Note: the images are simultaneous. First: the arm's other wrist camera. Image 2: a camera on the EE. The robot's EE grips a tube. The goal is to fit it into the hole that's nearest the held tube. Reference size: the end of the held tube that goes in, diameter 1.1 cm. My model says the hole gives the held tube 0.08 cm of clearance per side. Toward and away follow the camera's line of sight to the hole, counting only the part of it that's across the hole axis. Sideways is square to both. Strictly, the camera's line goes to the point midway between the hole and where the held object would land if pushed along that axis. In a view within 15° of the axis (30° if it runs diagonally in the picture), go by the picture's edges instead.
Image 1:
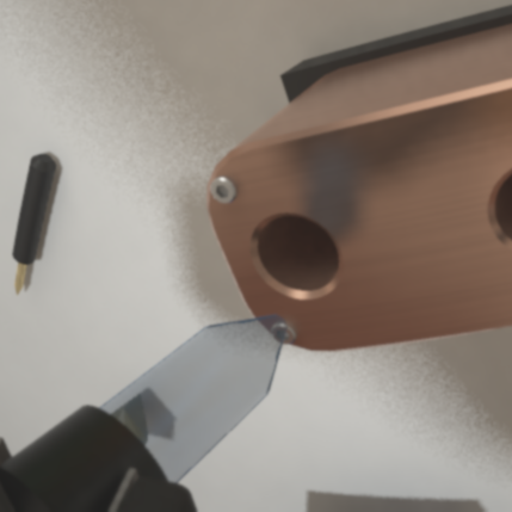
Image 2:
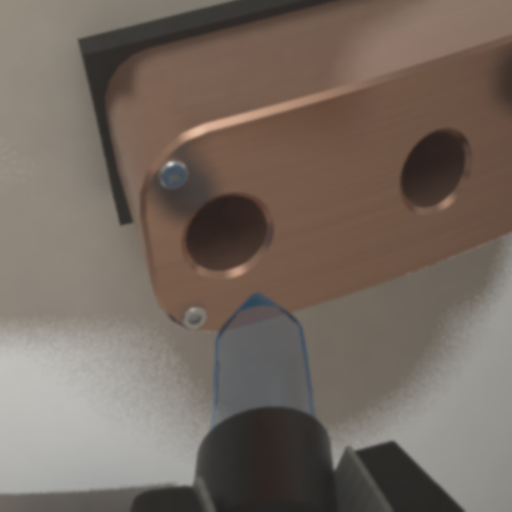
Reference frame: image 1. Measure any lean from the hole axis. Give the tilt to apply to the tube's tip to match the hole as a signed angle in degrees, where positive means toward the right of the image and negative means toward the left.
-12°
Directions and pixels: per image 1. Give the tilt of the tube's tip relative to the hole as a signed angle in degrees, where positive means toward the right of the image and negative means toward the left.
+12°
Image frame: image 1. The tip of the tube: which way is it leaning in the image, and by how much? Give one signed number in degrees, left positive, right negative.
-12°
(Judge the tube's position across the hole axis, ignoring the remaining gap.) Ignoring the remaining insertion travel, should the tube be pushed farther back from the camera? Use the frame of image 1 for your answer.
No.
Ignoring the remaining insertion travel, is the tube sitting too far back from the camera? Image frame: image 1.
Yes.
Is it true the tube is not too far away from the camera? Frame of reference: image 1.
No
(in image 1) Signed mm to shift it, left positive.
2.9 mm
